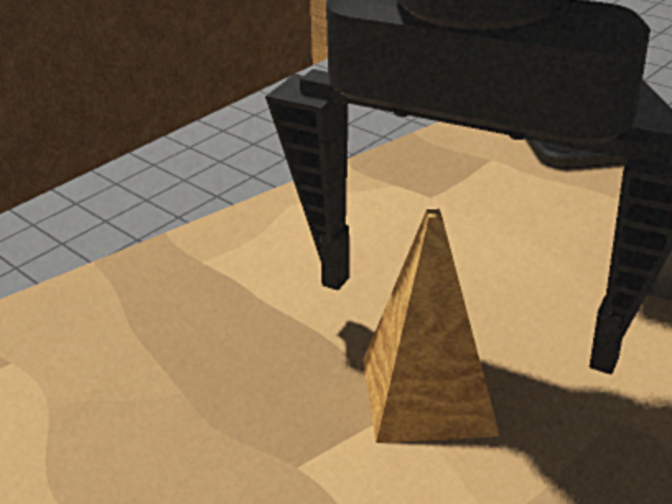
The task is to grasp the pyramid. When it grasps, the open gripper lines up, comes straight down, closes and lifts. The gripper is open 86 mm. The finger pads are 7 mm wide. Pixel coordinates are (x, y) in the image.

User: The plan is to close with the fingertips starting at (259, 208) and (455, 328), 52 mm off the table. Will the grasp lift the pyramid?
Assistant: No
